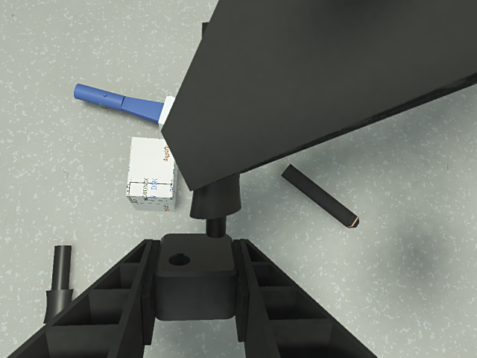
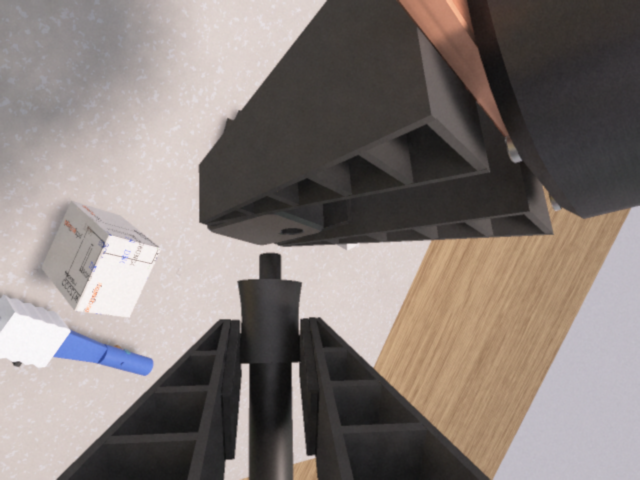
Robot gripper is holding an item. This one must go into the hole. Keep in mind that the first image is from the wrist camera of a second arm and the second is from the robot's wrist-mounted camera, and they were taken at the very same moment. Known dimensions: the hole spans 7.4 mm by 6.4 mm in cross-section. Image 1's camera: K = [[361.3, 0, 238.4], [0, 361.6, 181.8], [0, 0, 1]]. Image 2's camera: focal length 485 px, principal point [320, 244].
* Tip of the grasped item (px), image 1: [215, 233]
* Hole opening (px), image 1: [179, 259]
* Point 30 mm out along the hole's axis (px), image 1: [179, 163]
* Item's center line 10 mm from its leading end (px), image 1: [216, 202]
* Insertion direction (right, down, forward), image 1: [-0.05, 0.95, 0.31]
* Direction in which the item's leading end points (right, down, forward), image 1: [-0.05, 0.95, 0.31]
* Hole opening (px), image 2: [292, 231]
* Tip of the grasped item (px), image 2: [270, 255]
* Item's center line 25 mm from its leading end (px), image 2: [270, 351]
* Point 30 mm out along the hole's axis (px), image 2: [293, 337]
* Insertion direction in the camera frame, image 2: [-0.03, -0.97, 0.26]
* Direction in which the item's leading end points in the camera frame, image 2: [-0.03, -0.97, 0.26]
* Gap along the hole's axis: 9 mm
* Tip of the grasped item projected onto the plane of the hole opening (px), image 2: [270, 222]
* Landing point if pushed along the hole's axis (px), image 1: [214, 260]
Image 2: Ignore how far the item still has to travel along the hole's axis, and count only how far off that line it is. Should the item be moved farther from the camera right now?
Yes
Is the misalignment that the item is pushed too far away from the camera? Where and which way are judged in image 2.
No
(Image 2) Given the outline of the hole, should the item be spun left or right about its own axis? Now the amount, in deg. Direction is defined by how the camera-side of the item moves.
34 degrees right
